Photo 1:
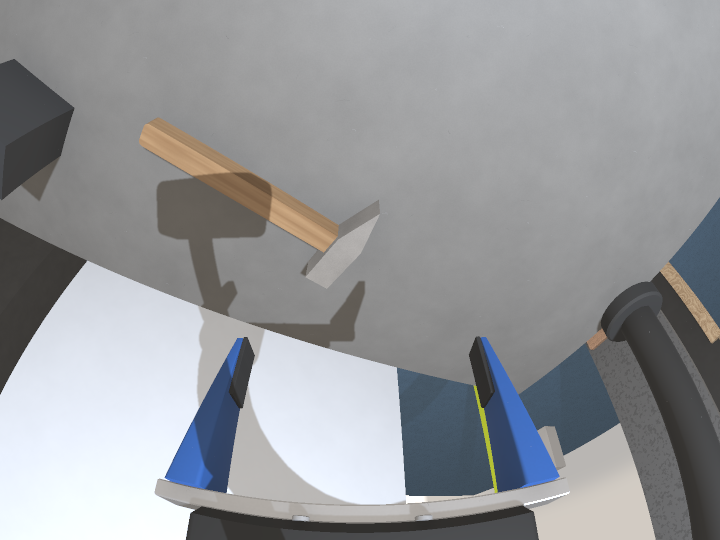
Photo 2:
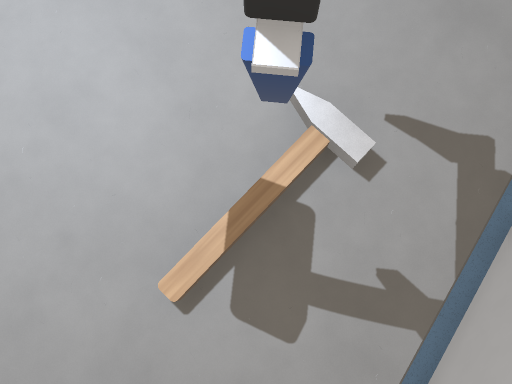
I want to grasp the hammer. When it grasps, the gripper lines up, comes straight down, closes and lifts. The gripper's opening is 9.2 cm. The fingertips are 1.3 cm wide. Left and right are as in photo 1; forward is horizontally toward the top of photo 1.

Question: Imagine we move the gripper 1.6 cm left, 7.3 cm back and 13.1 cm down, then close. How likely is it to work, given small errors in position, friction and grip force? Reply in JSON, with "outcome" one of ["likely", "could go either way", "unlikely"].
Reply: {"outcome": "could go either way"}

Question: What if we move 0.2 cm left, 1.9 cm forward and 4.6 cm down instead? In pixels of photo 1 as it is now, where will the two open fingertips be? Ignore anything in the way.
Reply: (262, 244) and (454, 243)

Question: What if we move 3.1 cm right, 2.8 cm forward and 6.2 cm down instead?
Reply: (331, 211) and (508, 214)
